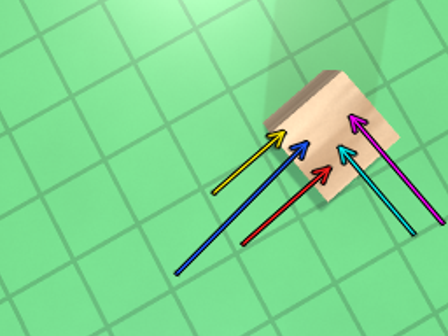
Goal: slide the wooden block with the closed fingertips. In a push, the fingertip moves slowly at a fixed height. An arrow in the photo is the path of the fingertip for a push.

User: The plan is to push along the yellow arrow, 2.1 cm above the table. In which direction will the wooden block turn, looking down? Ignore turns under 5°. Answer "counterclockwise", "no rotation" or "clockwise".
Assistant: clockwise
